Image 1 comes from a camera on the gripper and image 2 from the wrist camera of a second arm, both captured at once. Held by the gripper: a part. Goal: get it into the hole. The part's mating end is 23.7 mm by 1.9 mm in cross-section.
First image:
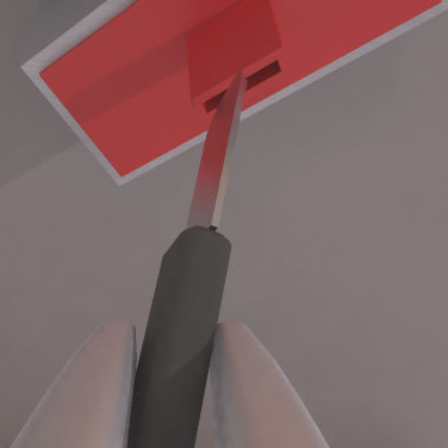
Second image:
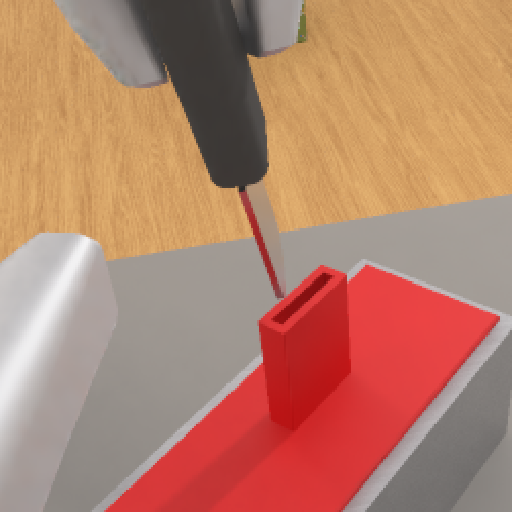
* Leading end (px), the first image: [229, 88]
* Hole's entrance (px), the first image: [240, 87]
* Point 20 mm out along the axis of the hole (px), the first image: [247, 125]
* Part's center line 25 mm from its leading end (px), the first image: [215, 156]
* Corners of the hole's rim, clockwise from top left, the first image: [201, 103], [277, 59], [281, 71], [206, 113]
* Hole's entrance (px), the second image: [303, 297]
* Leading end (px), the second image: [283, 277]
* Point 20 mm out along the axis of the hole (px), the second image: [298, 242]
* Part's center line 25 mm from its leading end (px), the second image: [265, 226]
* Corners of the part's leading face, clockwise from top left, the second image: [280, 258], [283, 257], [286, 297], [283, 298]
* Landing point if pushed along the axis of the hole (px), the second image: [285, 295]
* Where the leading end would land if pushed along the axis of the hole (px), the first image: [227, 76]
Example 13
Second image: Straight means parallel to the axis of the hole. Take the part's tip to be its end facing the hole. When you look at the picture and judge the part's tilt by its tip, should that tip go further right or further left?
The tip should go further left.
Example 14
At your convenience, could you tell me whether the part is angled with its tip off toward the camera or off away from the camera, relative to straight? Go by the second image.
Away
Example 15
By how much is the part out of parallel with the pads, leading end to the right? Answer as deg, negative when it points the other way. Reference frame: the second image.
10.1
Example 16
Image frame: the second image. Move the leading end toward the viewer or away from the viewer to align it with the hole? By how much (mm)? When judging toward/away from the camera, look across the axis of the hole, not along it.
1.8 mm toward
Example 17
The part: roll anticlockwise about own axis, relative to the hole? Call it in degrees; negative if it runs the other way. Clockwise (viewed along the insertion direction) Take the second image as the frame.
38.7
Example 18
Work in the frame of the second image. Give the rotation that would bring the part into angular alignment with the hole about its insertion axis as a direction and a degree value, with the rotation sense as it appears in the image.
clockwise 38.7 deg
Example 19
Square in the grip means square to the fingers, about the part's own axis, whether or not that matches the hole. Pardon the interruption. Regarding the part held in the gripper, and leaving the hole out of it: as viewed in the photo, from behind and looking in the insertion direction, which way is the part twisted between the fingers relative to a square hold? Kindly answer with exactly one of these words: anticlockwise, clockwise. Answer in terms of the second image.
clockwise
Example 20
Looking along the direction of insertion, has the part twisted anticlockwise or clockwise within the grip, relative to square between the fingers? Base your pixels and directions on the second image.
clockwise
